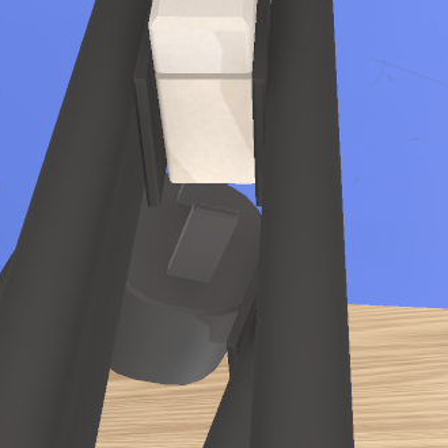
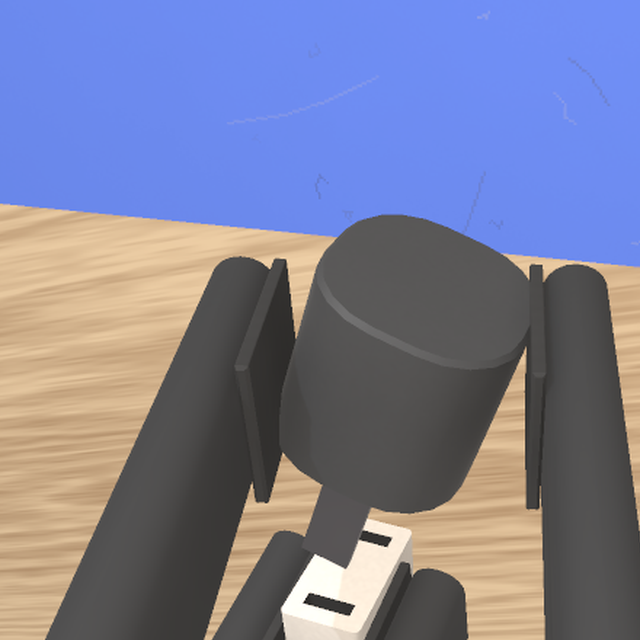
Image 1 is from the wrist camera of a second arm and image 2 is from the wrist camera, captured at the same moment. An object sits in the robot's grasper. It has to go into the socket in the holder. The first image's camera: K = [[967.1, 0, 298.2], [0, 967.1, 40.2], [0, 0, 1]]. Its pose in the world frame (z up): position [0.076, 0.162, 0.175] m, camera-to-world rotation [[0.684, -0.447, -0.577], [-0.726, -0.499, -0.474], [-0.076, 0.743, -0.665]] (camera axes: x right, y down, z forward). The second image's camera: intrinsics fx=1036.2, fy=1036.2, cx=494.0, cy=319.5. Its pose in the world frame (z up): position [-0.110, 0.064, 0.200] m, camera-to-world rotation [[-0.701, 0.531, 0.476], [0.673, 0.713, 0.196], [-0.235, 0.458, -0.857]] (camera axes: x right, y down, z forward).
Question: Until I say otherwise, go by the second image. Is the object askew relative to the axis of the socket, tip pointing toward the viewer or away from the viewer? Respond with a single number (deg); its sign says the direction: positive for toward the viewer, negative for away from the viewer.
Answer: -6
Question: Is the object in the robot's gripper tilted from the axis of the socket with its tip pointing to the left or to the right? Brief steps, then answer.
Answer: Tip at [345, 522]
30 mm back along its center line: [406, 356]
If it were straight, that would be at [328, 337]
The difference has a component of 75.6 px to the right
At about 8.75 px/mm, that's 75.6 / 8.75 = 8.6 mm
Its rear end leans asin(8.6 / 30) = 17° that way, so its tip points to the left
Answer: left
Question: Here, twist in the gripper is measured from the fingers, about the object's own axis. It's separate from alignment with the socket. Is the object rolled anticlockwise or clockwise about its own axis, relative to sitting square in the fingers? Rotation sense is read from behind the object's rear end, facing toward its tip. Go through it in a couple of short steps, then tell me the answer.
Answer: Across its tip, its midline runs from [324, 512] to [367, 533]
Square in the fingers, that would run from [322, 517] to [368, 528]
So it's rolled about 17° clockwise
Answer: clockwise
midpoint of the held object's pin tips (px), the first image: [220, 172]
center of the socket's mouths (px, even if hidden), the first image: [218, 127]
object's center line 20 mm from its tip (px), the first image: [188, 248]
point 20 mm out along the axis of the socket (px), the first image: [226, 220]
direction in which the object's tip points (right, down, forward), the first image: [0.30, -0.68, -0.67]
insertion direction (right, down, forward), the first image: [0.00, -0.74, -0.67]
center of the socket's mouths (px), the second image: [349, 569]
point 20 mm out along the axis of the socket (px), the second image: [339, 460]
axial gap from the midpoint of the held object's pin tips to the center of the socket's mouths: 9.1 mm
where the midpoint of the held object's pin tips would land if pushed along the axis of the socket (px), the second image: [350, 570]
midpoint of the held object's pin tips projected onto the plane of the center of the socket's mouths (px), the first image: [217, 127]
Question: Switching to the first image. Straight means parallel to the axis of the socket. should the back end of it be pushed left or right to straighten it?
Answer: right
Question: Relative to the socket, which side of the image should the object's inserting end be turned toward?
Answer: Left
